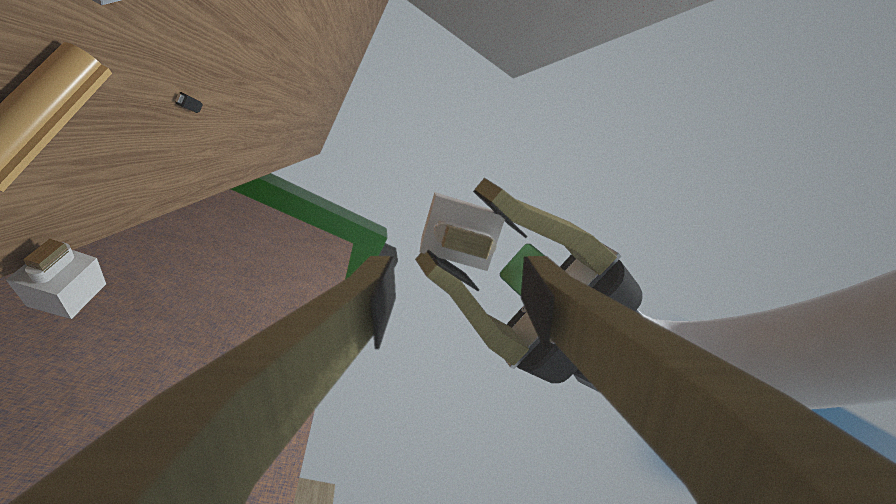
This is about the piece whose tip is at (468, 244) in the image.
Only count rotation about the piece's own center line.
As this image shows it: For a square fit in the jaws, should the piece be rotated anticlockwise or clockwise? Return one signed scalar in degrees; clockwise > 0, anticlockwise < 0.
24
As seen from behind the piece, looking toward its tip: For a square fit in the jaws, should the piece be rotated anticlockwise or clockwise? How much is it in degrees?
anticlockwise, 24 deg
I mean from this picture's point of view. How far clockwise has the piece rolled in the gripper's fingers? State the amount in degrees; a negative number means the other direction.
-24
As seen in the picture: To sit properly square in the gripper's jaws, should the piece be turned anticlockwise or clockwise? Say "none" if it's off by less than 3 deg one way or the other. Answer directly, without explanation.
clockwise
